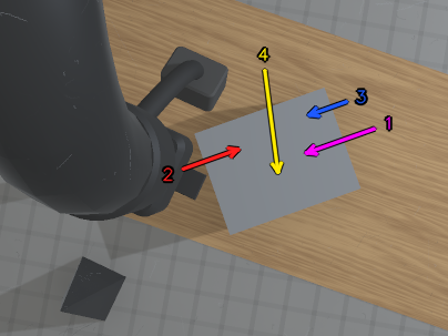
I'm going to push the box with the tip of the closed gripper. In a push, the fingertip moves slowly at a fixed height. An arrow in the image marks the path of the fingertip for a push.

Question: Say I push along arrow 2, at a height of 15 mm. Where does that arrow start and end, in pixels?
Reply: From (183, 168) to (238, 149)

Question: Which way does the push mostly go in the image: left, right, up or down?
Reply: right

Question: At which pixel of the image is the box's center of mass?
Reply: (277, 161)

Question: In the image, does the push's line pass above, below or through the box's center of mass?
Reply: Above it

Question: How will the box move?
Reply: It slides, and turns clockwise by about 10° (seen from above).
